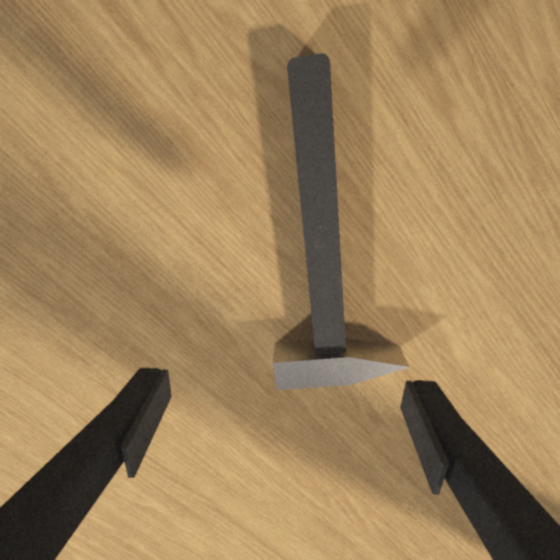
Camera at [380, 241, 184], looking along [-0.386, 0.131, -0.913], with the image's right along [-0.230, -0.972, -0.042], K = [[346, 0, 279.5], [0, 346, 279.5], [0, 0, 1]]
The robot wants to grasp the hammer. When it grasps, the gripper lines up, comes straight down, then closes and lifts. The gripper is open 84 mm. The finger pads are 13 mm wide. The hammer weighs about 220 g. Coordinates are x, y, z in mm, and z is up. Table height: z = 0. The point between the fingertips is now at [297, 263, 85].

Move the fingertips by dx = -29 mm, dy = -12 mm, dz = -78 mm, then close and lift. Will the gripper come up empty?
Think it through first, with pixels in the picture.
Open fingertips: [249, 329] and [390, 335]
Their height above the table: 7 mm
Way in: clear.
The fingers overlap it by 8 mm from their tips.
Width at the pads: 20 mm
Once gripped, the pads press on it head-on.
Weight: about 220 g
Center of mass: [325, 349], 10 mm horizontally from the middle of where it's gripped
The pads can hold that.
Answer: No

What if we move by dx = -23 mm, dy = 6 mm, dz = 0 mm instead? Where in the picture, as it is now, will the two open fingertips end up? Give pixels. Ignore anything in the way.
[177, 429] and [393, 440]

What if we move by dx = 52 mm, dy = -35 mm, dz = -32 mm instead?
[236, 204] and [460, 211]

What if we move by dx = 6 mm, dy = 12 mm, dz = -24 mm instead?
[159, 338] and [357, 347]

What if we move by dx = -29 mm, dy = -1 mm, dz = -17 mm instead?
[209, 408] and [401, 418]
